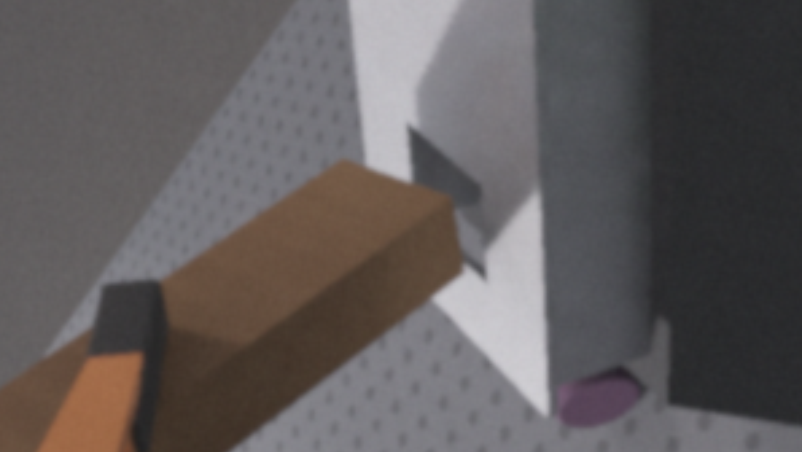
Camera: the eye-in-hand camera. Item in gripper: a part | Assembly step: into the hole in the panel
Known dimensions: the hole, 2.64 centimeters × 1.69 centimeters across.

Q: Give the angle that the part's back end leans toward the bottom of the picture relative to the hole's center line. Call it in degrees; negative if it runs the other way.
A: 16
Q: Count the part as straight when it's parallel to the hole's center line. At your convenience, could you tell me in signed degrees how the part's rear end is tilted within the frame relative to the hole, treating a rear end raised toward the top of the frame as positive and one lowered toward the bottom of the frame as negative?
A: -16°
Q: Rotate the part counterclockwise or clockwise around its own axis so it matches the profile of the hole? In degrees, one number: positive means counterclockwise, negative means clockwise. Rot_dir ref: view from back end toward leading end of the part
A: 0
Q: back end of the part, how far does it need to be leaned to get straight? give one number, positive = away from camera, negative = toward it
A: +15°
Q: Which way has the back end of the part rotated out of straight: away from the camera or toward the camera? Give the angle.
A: Toward the camera, 15°
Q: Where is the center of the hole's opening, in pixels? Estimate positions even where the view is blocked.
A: (446, 201)
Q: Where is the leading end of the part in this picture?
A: (403, 214)
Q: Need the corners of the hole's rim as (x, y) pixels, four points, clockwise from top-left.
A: (405, 120), (482, 186), (488, 285), (414, 214)
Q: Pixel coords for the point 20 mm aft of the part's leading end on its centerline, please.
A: (310, 280)
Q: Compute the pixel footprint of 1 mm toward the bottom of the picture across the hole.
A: 6.5
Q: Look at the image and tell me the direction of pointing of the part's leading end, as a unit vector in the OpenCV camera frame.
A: [0.69, -0.53, 0.50]
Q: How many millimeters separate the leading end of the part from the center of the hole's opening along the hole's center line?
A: 7 mm
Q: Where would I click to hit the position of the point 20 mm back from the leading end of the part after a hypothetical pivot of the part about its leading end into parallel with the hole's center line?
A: (282, 250)
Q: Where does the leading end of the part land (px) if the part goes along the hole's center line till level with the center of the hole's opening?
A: (446, 201)
